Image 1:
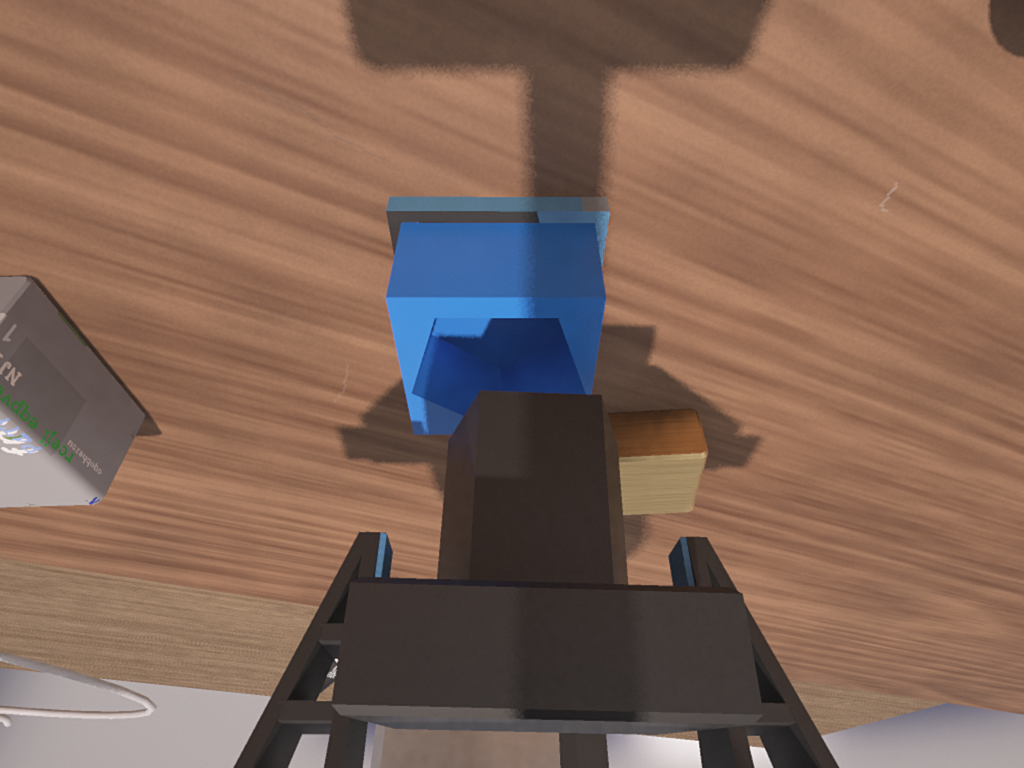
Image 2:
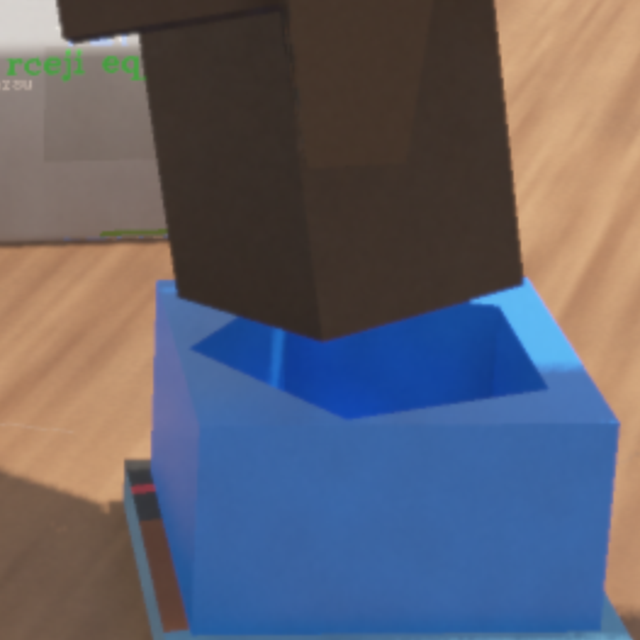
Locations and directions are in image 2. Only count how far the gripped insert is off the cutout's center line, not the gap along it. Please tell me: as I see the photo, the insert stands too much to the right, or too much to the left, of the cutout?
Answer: Too much to the left
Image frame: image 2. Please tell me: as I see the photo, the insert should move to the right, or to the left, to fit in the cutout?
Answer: To the right
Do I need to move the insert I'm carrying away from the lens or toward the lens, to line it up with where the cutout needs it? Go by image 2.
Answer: I need to move it away from the lens.
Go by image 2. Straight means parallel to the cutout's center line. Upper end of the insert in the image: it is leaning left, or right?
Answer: left
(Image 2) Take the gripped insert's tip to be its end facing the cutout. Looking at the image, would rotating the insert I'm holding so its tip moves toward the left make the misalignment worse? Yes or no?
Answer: No
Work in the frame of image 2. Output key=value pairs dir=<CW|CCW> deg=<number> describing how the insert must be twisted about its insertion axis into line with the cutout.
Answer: dir=CCW deg=2.1
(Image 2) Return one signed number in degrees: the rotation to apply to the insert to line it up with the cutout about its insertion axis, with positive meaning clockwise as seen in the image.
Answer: -2.1
